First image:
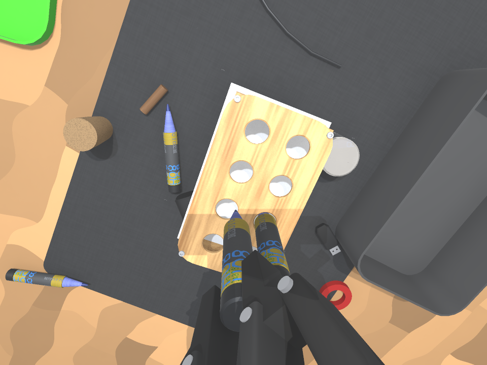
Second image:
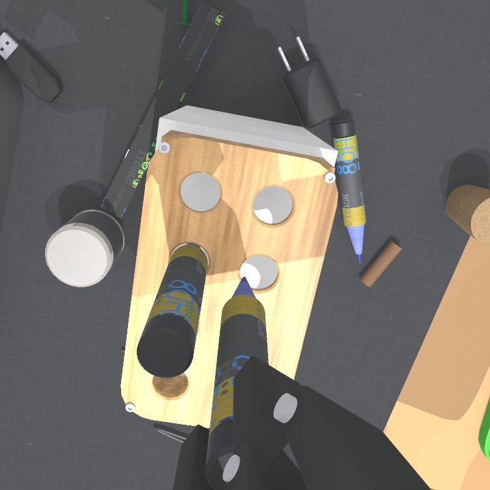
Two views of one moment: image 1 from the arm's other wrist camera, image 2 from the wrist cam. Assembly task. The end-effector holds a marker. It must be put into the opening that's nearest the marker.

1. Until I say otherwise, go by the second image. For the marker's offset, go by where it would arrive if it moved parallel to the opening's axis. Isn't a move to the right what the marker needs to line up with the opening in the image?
Yes
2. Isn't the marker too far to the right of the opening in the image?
No
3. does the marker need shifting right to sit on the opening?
yes
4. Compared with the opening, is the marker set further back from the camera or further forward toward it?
Further back
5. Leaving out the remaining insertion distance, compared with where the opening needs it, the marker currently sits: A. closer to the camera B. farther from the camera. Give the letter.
B
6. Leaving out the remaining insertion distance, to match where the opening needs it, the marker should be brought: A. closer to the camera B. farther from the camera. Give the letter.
A
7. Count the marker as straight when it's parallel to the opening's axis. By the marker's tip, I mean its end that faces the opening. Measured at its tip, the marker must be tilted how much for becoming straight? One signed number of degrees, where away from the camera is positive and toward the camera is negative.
+2.2°
